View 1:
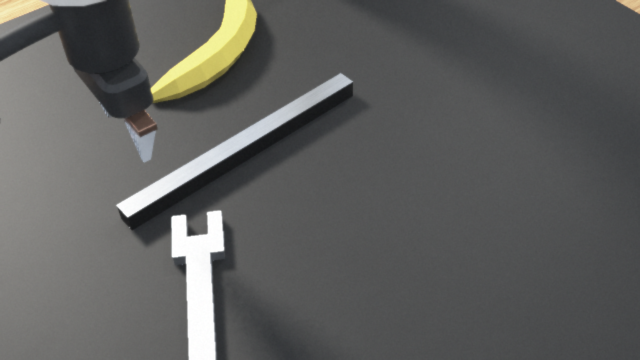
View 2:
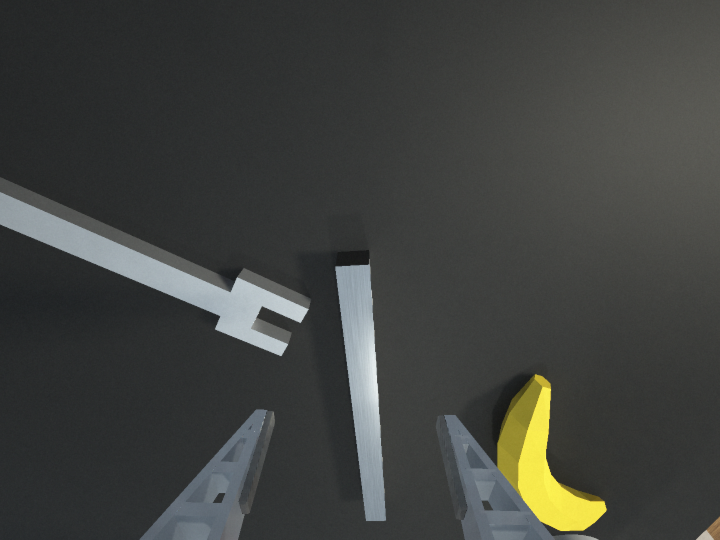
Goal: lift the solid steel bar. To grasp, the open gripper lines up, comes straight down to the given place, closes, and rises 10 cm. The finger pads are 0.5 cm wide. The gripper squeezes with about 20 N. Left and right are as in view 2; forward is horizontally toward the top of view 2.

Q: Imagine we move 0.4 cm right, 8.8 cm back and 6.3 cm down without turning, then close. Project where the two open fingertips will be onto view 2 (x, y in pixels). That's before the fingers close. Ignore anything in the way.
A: (323, 422) and (406, 424)

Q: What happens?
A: The fingers miss it, and close on air.
